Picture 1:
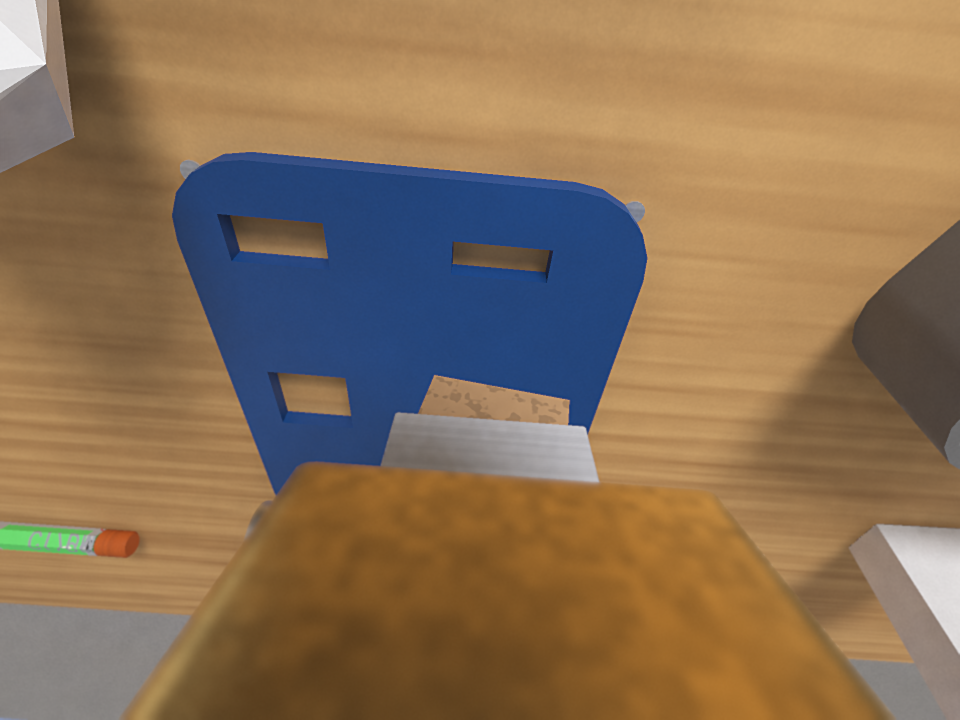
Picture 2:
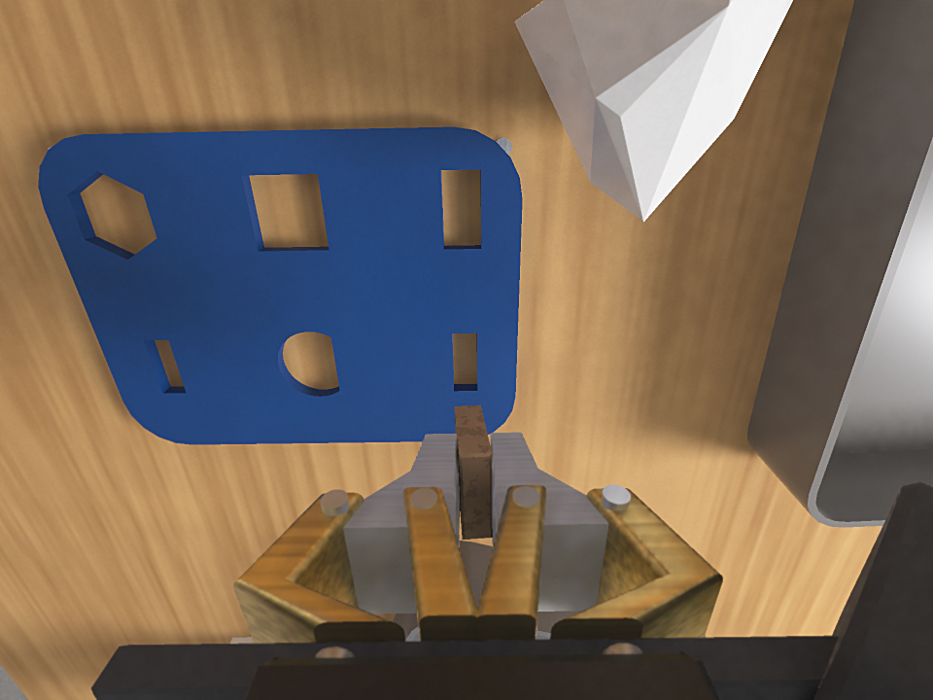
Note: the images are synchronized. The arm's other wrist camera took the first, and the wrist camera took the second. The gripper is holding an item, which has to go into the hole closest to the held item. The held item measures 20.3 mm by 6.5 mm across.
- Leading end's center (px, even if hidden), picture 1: (499, 401)
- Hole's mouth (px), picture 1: (500, 262)
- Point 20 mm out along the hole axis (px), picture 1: (500, 315)
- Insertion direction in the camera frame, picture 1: [0.04, -0.66, 0.75]
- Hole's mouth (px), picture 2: (465, 363)
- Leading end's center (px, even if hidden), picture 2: (468, 441)
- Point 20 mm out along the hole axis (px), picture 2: (464, 393)
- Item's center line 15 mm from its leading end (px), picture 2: (473, 474)
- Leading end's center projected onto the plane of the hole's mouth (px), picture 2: (468, 362)
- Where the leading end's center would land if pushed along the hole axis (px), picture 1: (500, 258)
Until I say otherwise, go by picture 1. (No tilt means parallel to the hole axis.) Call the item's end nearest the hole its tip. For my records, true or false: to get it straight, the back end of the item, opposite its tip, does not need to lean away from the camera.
False
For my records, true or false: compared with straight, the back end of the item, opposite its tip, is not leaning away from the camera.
True
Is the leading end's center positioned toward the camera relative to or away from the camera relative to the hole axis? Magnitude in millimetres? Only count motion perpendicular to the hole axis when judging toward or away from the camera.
Toward, 1.1 mm
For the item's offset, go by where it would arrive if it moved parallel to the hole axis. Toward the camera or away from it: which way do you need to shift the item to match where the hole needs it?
Away
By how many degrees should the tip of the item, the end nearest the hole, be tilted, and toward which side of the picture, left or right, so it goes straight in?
9° to the left
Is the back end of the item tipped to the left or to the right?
left
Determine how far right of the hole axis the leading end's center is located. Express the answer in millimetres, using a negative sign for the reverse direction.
-0.1
